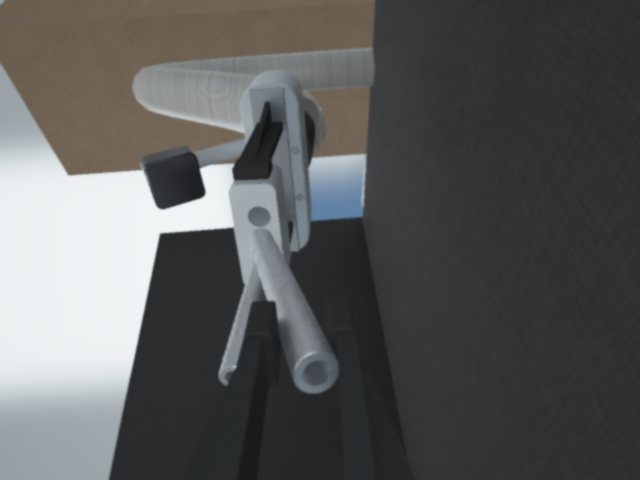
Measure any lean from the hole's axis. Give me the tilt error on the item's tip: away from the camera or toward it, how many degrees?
Away from the camera, 17°
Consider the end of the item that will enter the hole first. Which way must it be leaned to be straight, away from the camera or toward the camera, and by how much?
Toward the camera, 17°
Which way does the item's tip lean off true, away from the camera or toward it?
Away
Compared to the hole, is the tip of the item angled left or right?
Left.
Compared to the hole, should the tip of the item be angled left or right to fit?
Right.
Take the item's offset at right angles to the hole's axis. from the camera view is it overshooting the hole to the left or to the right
to the right
